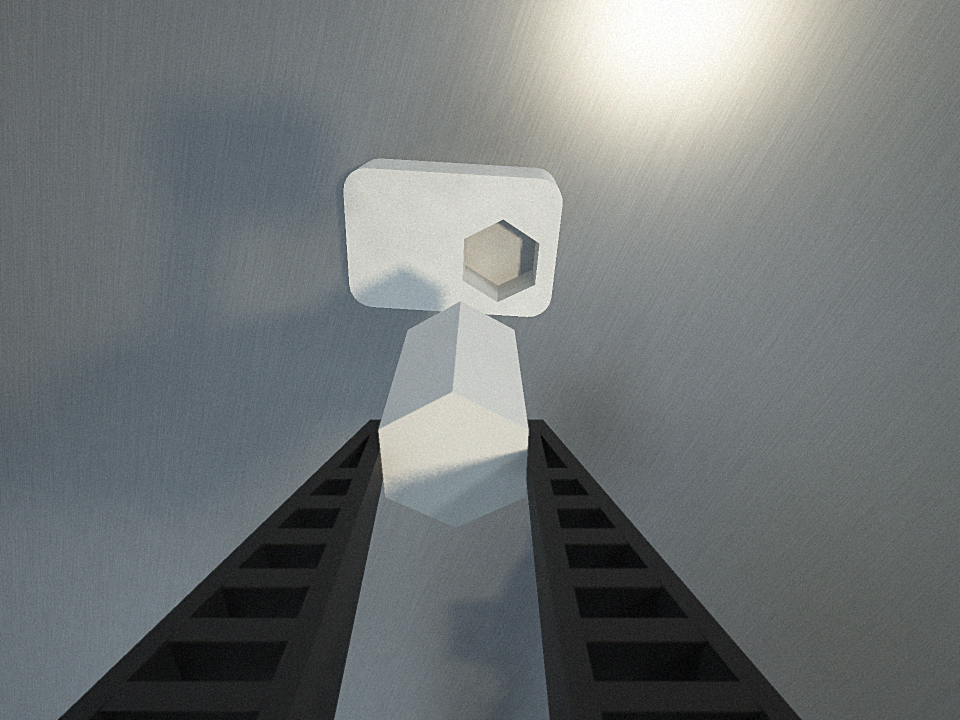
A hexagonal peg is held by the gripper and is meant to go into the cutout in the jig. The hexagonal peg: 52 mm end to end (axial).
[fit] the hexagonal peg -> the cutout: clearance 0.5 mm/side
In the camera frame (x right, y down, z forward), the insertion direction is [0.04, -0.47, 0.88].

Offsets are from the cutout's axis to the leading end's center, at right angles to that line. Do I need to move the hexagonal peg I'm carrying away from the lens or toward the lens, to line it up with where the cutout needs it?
I need to move it toward the lens.
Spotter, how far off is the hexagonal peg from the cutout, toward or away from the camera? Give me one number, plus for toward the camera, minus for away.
-3.7 mm
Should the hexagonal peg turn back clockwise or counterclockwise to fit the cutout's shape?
clockwise
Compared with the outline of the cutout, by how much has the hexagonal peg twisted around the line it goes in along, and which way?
Anticlockwise, 3°.
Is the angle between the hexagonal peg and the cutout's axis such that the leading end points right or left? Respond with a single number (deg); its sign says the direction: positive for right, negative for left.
-2
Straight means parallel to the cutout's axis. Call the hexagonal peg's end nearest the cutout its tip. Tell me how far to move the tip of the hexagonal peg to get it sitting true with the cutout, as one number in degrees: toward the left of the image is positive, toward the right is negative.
-2°
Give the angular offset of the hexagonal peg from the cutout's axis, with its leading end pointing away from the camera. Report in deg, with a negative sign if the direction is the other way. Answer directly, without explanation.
1
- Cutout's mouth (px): [500, 262]
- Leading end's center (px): [461, 357]
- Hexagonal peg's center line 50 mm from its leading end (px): [454, 458]
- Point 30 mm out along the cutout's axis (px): [499, 286]
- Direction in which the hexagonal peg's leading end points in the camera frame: [0.00, -0.45, 0.89]
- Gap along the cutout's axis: 85.2 mm
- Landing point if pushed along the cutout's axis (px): [474, 268]
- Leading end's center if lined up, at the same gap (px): [498, 349]
